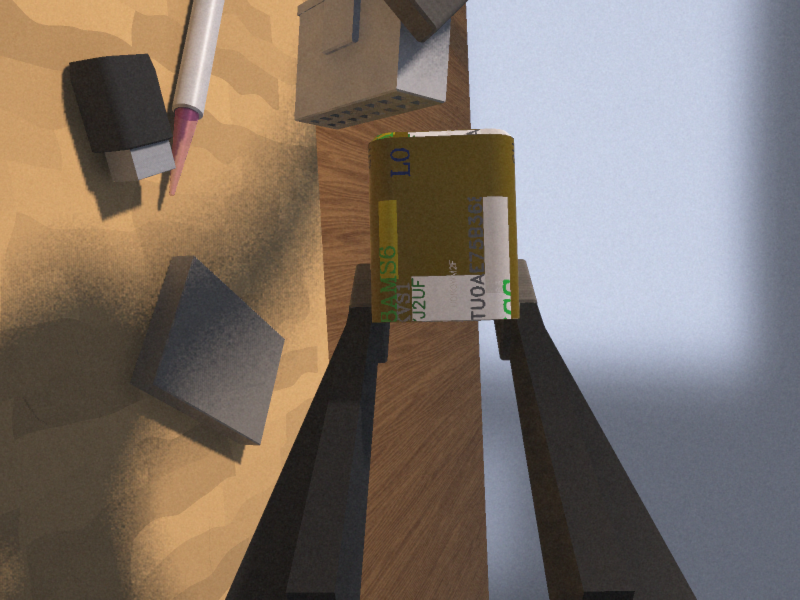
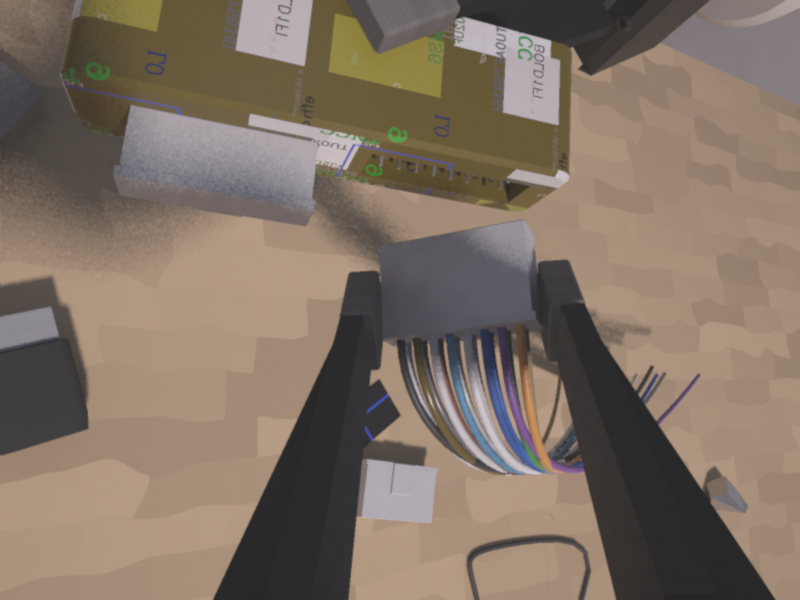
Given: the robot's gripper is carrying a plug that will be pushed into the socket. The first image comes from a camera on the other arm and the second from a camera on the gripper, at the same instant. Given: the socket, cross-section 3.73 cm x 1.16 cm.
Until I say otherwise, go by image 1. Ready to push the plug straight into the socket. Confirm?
No. Tilt the plug's tail end 5° left and 5° to the far side, pivoting on its leading end. Twist it 40° clockwise, as seen from its tail end. Move the plug 14 mm right and 8 mm to the far side. Then guide it straight in.
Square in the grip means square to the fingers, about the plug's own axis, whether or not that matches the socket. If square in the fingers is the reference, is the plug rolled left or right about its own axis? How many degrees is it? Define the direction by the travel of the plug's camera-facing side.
Right, 18°
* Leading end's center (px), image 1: (363, 113)
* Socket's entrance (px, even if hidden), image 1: (435, 165)
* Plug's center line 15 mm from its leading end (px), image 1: (367, 34)
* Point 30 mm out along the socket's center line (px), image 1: (431, 23)
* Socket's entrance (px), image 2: (444, 180)
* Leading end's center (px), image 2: (455, 239)
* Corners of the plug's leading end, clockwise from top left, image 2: (379, 245), (523, 218), (533, 234), (396, 258)
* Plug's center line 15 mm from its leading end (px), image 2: (459, 297)
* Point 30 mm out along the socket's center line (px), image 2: (436, 308)
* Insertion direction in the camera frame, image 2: [0.08, -0.97, 0.22]
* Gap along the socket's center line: 9 mm
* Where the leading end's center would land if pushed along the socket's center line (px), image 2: (457, 206)
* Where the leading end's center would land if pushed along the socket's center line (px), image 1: (364, 157)
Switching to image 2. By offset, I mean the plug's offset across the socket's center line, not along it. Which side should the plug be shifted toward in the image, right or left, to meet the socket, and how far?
Left, 3 mm
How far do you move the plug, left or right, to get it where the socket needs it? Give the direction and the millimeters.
3 mm left
